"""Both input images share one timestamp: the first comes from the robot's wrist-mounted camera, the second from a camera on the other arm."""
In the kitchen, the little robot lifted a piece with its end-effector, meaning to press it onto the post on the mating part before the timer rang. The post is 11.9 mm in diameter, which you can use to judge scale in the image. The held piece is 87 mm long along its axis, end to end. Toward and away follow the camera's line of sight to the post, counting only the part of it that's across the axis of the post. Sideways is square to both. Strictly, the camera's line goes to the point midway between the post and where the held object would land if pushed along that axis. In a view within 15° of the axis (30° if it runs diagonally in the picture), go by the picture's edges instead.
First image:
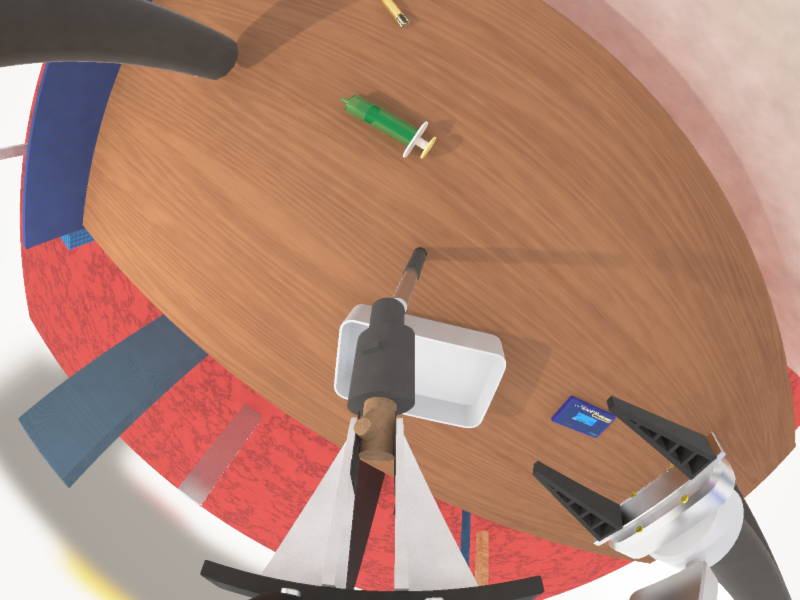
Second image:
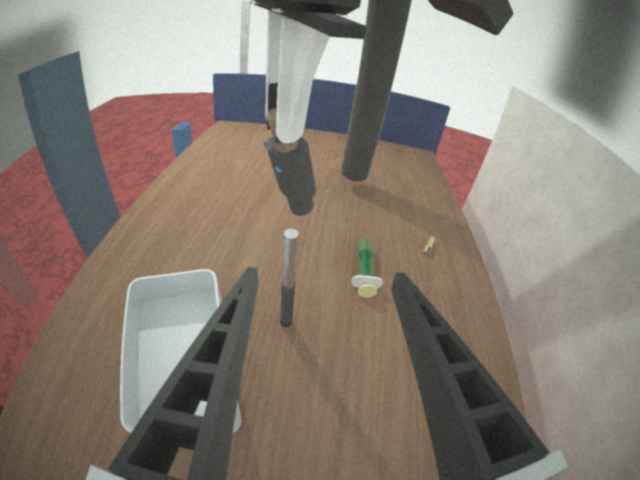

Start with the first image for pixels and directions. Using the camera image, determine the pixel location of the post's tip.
(397, 306)
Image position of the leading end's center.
(388, 309)
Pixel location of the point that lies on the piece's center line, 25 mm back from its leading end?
(385, 342)
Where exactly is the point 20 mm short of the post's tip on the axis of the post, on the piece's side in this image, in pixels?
(392, 319)
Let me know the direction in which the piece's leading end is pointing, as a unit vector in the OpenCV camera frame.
[0.03, -0.65, 0.76]
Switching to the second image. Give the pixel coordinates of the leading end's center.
(301, 206)
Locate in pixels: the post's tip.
(291, 233)
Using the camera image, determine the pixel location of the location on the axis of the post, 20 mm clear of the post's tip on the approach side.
(292, 214)
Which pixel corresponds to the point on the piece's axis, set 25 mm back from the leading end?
(296, 184)
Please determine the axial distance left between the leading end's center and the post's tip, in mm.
24.8
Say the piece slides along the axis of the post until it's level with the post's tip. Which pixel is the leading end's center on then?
(299, 230)
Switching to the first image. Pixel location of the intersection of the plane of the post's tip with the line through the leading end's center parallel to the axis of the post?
(395, 294)
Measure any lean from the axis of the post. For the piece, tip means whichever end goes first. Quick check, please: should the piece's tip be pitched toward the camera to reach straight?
No
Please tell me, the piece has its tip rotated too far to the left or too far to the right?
Too far to the left.
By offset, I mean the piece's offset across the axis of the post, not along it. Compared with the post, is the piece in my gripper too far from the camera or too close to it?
It's too close to the camera.
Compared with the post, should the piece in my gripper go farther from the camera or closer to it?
It should go farther from the camera.
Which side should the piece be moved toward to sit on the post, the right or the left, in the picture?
right
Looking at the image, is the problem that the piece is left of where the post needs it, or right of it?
It's left of it.
